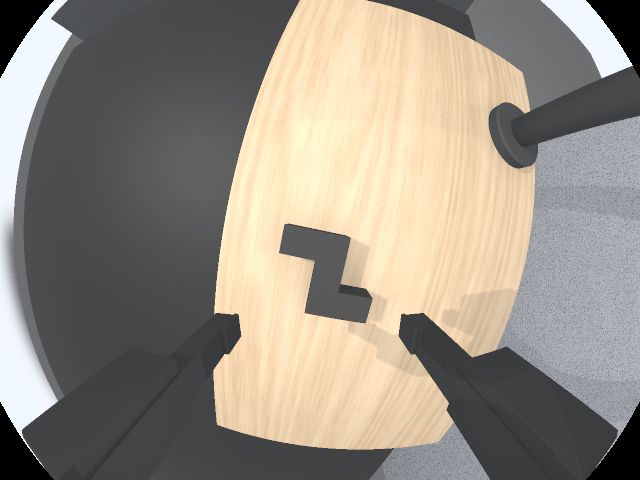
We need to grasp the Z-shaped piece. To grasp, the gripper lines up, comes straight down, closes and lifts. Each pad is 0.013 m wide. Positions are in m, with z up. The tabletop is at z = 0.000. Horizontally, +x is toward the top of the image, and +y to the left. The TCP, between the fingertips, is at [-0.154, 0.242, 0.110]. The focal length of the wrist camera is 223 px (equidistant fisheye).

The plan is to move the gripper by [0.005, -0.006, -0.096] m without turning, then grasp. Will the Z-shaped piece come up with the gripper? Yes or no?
Yes

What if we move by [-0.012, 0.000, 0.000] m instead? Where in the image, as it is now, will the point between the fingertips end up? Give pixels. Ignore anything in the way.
[319, 348]

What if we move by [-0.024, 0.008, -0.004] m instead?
[306, 362]

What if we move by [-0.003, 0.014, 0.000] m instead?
[292, 333]

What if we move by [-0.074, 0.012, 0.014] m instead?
[299, 437]

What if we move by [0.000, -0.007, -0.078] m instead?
[328, 285]

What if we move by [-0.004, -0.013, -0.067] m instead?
[336, 293]

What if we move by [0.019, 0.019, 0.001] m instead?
[278, 293]

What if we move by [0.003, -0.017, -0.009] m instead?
[352, 315]
